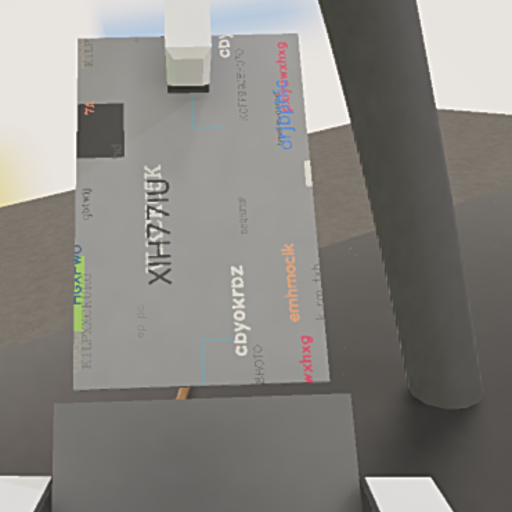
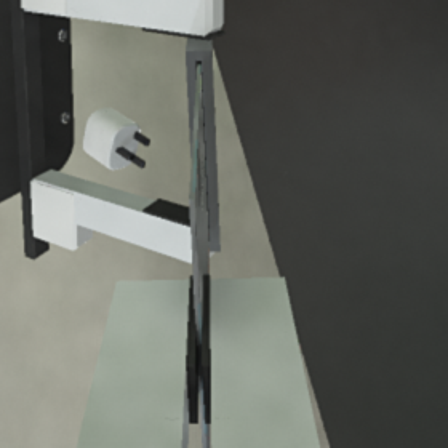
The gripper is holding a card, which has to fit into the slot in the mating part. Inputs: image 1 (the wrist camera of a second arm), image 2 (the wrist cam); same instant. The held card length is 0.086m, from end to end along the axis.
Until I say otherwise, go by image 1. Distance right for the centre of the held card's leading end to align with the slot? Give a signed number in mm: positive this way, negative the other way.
0.0
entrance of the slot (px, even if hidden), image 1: [202, 400]
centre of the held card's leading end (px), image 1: [202, 386]
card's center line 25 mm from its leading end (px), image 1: [197, 273]
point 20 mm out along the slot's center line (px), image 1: [198, 307]
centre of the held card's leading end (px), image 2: [203, 158]
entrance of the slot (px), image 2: [203, 154]
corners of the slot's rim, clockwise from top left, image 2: [196, 65], [201, 65], [209, 239], [205, 239]
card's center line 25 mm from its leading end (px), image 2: [202, 196]
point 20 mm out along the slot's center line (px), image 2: [203, 183]
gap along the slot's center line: 2.9 mm
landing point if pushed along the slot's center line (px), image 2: [203, 154]
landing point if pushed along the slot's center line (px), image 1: [202, 400]
